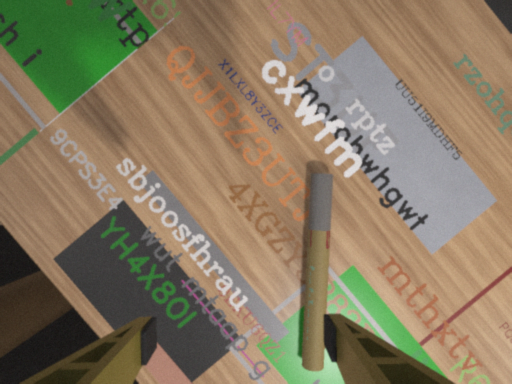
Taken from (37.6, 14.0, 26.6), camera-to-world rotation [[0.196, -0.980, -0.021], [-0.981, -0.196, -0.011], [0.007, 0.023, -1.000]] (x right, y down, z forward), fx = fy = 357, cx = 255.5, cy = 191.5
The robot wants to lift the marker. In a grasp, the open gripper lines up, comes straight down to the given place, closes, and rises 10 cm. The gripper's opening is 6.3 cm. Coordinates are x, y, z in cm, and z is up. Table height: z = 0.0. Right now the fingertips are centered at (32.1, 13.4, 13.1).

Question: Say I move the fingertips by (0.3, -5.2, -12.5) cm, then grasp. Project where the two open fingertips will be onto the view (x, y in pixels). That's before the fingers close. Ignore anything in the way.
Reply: (273, 270) and (359, 269)

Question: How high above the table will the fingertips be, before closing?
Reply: 0.6 cm

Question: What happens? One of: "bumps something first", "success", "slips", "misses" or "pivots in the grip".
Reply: success

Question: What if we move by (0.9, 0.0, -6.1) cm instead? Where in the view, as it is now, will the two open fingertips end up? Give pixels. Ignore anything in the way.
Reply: (190, 269) and (305, 267)

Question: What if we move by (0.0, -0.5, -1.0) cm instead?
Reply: (176, 324) and (331, 321)
